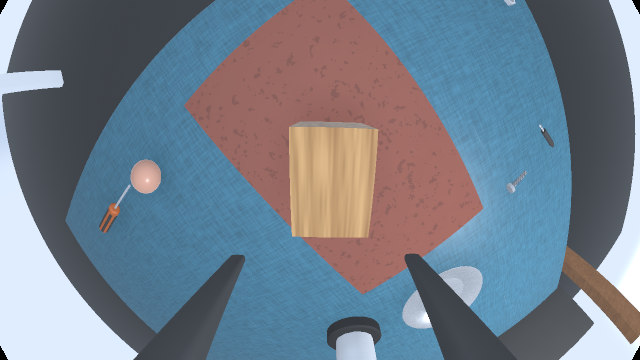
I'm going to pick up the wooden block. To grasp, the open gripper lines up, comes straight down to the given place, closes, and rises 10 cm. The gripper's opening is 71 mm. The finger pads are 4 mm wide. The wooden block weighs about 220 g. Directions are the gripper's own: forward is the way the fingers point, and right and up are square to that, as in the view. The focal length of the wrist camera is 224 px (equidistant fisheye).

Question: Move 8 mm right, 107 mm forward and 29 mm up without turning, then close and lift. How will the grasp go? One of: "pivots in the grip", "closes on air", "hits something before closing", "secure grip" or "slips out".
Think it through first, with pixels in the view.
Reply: Open fingertips: (291, 149) and (376, 148)
Their height above the table: 40 mm
Way in: clear.
The fingers overlap it by 34 mm from their tips.
Width at the pads: 59 mm
Once gripped, the pads press on it head-on.
Weight: about 220 g
Center of mass: (330, 172), 22 mm horizontally from the middle of where it's gripped
The pads can hold that.
Answer: secure grip

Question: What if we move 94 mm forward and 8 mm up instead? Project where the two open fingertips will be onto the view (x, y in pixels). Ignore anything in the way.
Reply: (280, 178) and (368, 177)

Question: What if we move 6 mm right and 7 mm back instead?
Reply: (252, 268) and (421, 265)

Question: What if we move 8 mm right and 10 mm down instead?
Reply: (265, 276) and (416, 272)

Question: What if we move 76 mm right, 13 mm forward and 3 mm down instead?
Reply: (404, 246) and (504, 233)

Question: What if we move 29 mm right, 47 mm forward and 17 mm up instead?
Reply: (313, 186) and (426, 184)

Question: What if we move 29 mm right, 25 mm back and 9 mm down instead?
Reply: (307, 319) and (477, 298)

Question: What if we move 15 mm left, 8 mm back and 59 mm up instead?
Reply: (179, 125) and (389, 115)

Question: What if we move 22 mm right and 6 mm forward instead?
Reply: (295, 253) and (442, 245)
